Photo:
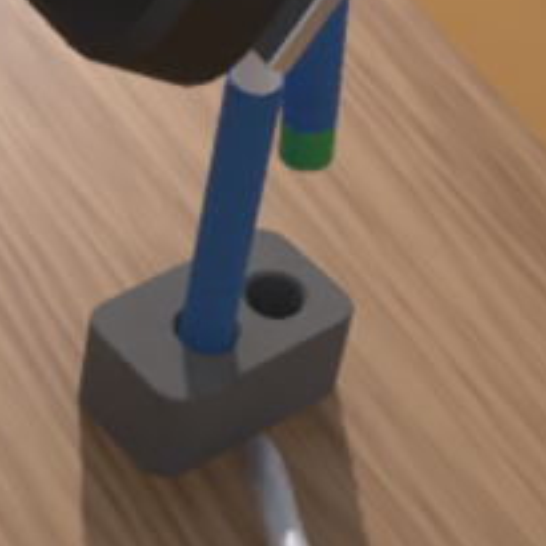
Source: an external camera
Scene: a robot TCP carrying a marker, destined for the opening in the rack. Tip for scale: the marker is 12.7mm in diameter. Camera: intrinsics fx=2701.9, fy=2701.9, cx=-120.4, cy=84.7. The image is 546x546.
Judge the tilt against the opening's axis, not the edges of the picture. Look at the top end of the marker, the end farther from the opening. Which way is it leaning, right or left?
Left

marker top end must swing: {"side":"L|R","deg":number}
{"side":"R","deg":5}
